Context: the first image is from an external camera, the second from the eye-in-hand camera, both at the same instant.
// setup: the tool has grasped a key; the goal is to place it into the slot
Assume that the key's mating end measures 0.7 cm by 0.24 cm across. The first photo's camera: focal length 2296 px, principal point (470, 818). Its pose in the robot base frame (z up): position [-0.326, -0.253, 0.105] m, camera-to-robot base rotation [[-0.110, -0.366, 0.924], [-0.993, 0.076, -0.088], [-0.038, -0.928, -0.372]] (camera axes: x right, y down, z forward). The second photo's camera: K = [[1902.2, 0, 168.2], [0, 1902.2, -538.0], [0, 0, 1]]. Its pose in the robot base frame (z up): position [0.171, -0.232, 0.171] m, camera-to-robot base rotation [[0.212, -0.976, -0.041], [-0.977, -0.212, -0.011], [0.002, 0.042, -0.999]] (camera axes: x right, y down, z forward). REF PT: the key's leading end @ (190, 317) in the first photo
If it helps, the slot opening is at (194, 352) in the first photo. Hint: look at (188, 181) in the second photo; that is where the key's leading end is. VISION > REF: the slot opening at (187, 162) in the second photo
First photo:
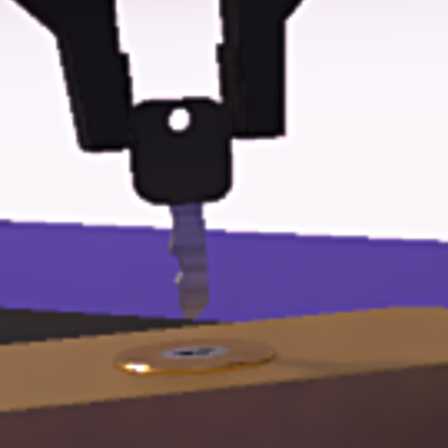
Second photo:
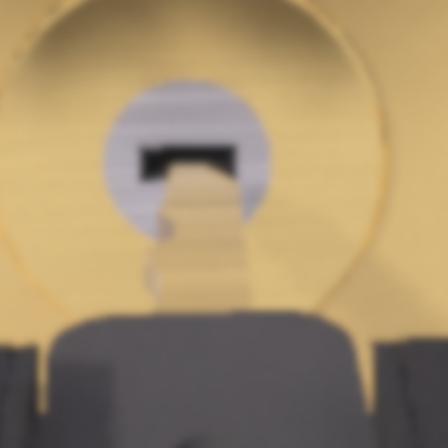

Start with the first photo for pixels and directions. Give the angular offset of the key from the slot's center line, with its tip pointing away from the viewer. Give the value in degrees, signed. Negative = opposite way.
2
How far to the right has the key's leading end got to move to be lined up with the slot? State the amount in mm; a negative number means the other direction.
0
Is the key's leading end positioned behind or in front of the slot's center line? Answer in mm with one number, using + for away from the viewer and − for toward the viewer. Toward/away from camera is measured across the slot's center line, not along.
1
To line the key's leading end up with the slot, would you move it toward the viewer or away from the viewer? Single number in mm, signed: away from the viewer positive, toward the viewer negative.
-1
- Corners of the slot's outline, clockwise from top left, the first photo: (173, 353), (212, 349), (216, 352), (176, 356)
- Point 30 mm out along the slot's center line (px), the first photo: (181, 189)
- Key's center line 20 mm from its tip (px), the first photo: (184, 208)
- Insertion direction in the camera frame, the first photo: [0.04, 0.93, 0.37]
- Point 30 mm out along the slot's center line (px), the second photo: (193, 364)
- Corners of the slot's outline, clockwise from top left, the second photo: (137, 144), (236, 142), (237, 180), (138, 182)
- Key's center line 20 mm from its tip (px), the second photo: (198, 328)
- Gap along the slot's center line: 6 mm
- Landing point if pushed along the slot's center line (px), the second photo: (187, 146)
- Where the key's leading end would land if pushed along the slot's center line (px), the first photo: (193, 351)
